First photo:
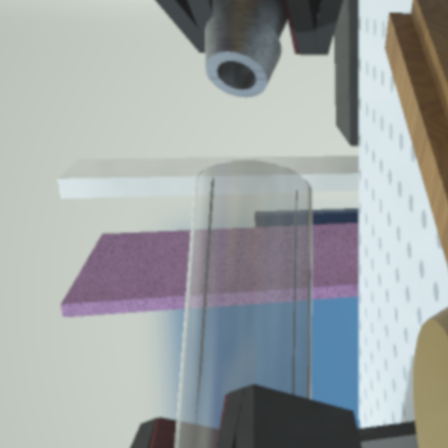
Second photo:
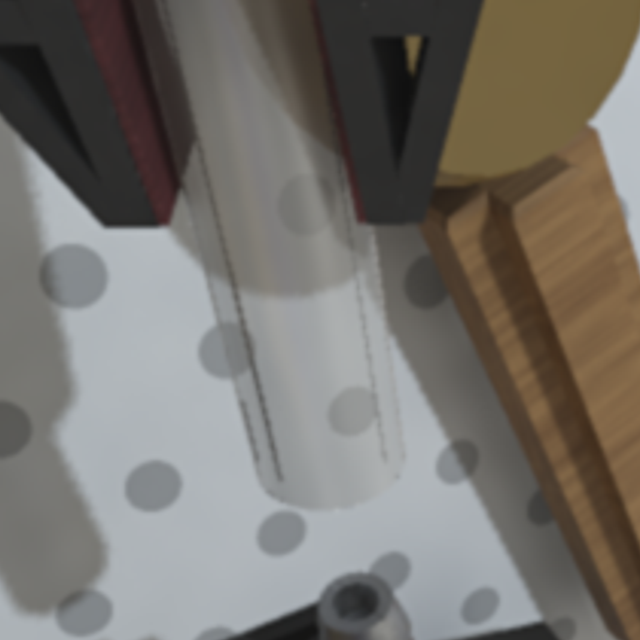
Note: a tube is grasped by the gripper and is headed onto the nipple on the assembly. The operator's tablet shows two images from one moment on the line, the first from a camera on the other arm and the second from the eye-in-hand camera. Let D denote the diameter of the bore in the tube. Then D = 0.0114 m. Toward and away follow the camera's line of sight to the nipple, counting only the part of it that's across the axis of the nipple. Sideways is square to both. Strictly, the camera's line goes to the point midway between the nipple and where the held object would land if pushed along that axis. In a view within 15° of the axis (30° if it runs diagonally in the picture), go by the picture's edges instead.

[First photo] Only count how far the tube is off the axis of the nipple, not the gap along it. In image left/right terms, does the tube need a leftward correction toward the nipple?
Yes
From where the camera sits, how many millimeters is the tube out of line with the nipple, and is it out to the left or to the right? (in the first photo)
5.3 mm, to the right
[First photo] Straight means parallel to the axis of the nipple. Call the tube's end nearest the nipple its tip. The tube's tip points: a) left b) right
a
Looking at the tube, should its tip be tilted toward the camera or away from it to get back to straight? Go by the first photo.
away
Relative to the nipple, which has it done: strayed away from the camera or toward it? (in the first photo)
away
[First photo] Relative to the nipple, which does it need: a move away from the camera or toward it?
toward
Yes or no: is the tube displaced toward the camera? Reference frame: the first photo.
No
